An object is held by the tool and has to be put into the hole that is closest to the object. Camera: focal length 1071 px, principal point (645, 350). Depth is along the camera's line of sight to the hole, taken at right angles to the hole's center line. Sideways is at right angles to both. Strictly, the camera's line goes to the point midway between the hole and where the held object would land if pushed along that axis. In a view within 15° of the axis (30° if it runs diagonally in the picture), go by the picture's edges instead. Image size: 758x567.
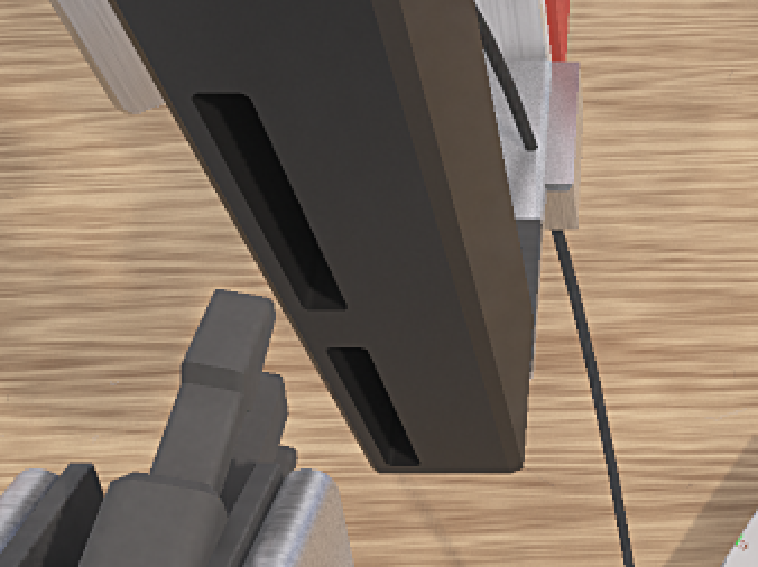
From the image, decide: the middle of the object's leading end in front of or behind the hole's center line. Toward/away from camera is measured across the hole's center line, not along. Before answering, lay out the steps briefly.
Leading end at (261, 386), hole at (280, 217)
Gap along the axis ≈ 21.8 mm
Pushed straight in, it lands at (299, 205)
Its miss has a component of 15.7 px toward the viewer
Scale that way ≈ 5.41 px/mm
Offset = 15.7 / 5.41 = 2.9 mm
=> In front
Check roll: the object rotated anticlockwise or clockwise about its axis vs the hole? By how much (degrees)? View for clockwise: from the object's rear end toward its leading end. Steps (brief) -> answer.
Across its leading end, its midline runs from (235, 382) to (287, 391)
Matched to the hole, that would run from (236, 385) to (286, 388)
So it's rolled about 13° clockwise
=> Clockwise, 13°
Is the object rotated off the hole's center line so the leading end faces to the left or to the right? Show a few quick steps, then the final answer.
Leading end at (261, 386)
10 mm back along its center line: (231, 481)
If it were straight, that would be at (241, 483)
The difference has a component of 9.4 px to the left
At about 11.65 px/mm, that's 9.4 / 11.65 = 0.8 mm
Its rear end leans asin(0.8 / 10) = 5° that way, so its leading end points to the right
=> Right
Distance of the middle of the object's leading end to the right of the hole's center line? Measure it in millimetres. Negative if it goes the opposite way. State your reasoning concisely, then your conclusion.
Leading end at (261, 386), hole at (280, 217)
Gap along the axis ≈ 21.8 mm
Pushed straight in, it lands at (299, 205)
Its miss has a component of 16.6 px to the right
Scale that way ≈ 9.91 px/mm
Offset = 16.6 / 9.91 = 1.7 mm
=> 1.7
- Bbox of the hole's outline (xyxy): [188, 92, 349, 310]
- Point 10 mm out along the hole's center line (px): (263, 294)
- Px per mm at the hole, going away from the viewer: 5.3
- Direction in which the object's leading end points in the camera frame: [0.08, -0.85, 0.52]
